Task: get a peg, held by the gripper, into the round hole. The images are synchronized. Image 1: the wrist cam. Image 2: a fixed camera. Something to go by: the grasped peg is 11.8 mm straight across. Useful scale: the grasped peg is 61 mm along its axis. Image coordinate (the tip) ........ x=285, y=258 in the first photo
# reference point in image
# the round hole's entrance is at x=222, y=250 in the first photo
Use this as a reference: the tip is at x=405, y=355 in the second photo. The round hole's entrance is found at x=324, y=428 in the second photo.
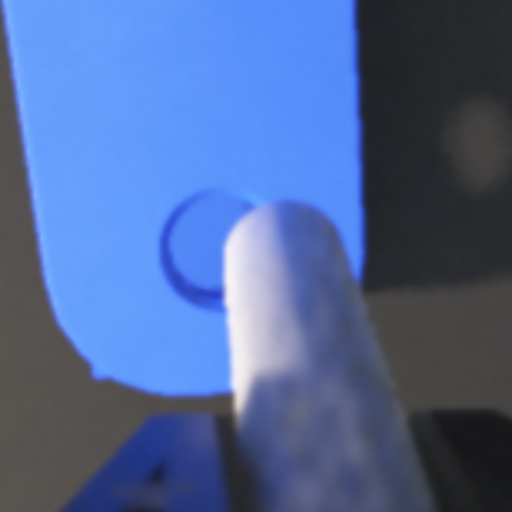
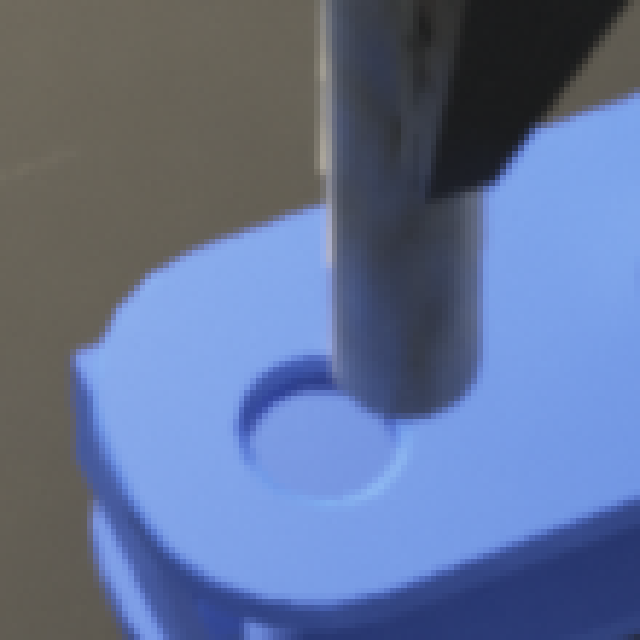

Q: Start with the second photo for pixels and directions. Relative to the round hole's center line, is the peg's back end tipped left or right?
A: left
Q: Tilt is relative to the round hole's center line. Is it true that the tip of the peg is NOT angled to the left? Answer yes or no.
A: yes
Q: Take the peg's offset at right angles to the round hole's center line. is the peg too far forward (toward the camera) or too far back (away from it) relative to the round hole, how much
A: too far forward, 3 mm
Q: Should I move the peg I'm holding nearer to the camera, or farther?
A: I should move it farther.
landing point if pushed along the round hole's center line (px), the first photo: x=272, y=214
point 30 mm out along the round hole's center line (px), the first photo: x=235, y=342
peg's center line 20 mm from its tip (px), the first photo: x=301, y=339
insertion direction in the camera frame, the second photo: [0.00, 0.62, 0.78]
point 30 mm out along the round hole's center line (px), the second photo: x=340, y=221
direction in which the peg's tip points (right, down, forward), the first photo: [0.01, -0.48, 0.88]
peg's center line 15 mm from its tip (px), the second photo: x=405, y=248
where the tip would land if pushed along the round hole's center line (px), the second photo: x=393, y=471
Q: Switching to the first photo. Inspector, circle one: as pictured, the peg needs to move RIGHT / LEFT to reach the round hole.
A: Left
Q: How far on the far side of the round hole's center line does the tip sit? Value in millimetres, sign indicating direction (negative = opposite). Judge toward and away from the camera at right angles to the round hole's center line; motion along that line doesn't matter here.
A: -3
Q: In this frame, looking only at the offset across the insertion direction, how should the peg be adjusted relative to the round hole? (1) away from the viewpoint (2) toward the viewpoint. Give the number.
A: 1
